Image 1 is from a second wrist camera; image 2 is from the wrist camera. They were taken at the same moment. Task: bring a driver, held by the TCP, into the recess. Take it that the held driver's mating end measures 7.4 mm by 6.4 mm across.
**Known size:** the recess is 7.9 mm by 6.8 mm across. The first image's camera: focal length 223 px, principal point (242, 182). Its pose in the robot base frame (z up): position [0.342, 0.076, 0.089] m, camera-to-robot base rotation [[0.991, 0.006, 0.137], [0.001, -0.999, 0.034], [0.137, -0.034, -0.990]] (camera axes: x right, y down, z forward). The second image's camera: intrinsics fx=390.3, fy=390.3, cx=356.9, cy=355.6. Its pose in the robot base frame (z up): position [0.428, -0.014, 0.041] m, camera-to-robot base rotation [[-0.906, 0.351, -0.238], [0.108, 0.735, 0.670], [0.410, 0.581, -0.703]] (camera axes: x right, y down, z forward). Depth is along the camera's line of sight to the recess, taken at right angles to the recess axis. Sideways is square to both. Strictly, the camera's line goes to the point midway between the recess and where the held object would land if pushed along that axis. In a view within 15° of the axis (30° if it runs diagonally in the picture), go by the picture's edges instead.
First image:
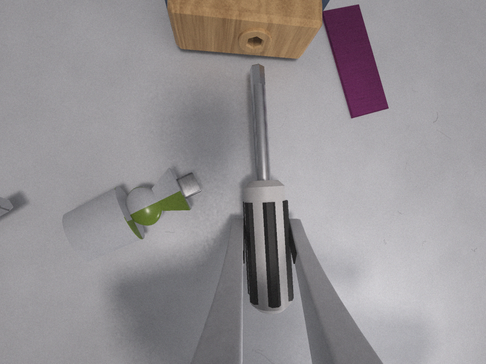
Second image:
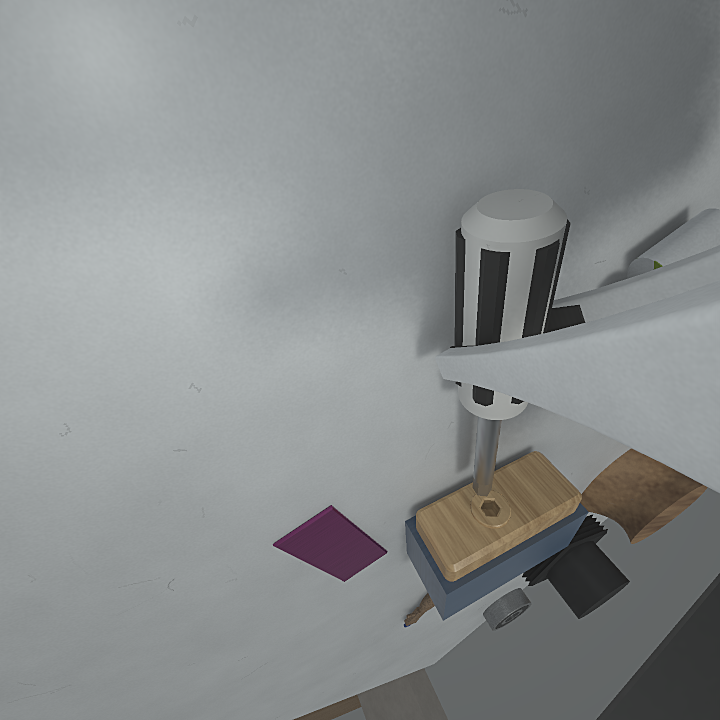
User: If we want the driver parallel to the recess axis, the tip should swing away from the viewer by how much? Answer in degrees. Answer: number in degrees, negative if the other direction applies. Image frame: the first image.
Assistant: +0.9
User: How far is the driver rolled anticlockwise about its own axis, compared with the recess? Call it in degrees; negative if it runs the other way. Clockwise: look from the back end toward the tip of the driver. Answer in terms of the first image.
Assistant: -5.0
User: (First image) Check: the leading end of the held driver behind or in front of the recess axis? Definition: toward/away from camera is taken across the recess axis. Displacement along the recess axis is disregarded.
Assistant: Behind
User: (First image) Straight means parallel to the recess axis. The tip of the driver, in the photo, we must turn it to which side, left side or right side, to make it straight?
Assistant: right
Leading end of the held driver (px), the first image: (256, 67)
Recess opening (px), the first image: (254, 43)
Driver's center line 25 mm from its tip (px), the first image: (259, 116)
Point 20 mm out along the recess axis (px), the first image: (254, 84)
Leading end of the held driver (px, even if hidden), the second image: (481, 489)
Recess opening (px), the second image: (490, 507)
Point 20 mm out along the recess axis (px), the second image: (496, 482)
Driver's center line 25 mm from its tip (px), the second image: (485, 455)
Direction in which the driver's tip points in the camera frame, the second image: [0.16, 0.72, 0.68]
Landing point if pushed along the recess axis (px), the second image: (479, 499)
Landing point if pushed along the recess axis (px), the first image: (256, 49)
